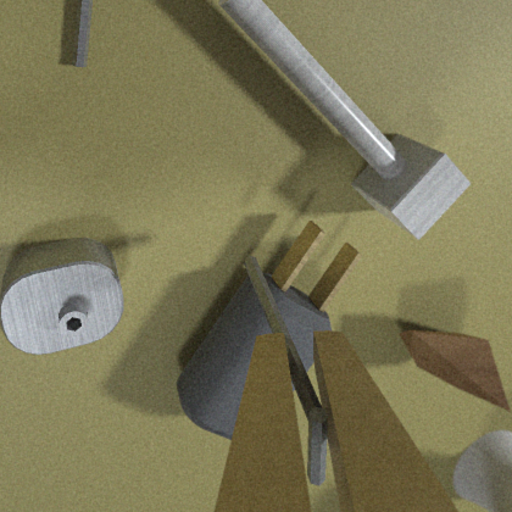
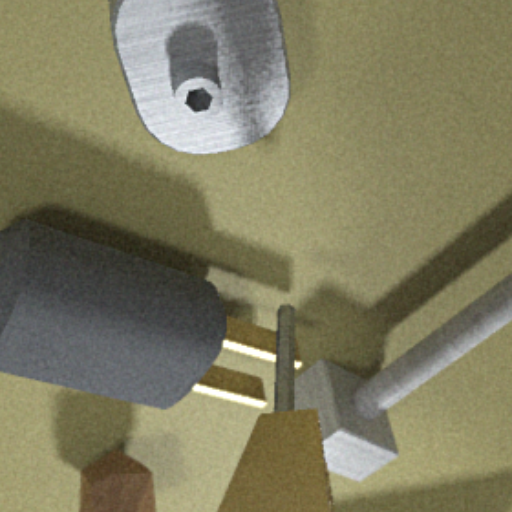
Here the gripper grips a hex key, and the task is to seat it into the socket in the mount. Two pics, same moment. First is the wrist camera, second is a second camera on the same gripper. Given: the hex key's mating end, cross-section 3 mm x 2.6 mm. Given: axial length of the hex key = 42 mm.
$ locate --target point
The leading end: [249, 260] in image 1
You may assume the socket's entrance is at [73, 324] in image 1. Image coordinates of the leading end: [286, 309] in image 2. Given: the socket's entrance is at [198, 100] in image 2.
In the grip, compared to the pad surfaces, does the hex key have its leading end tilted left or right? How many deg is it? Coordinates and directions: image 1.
Left, 12.4°

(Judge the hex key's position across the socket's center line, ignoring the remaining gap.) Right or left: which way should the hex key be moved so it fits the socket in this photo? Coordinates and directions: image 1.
left

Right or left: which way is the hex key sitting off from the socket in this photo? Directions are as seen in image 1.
right

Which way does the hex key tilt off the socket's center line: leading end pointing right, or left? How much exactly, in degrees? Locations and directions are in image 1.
Right, 6.5°

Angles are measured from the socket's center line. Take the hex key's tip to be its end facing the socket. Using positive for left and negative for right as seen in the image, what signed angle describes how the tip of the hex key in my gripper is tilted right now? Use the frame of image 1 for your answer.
-6.5°

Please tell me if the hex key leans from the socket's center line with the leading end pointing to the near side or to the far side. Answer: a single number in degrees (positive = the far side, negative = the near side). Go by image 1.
-8.9

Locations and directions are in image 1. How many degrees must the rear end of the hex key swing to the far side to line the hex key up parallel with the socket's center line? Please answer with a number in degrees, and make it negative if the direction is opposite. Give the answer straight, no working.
-8.9

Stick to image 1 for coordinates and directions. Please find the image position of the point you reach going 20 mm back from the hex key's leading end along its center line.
[277, 326]

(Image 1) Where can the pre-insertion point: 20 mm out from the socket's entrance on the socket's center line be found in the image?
[78, 389]

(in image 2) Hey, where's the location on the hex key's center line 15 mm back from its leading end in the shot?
[284, 378]

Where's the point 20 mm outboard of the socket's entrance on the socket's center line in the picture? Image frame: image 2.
[218, 208]

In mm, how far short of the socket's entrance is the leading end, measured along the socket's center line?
0.4 mm

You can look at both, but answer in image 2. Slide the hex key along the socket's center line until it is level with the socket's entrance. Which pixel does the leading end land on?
[286, 307]

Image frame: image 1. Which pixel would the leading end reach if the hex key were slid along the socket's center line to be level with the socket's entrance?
[249, 259]

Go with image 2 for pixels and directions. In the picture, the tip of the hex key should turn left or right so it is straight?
left

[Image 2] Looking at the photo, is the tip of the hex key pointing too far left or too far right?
It's pointing too far right.
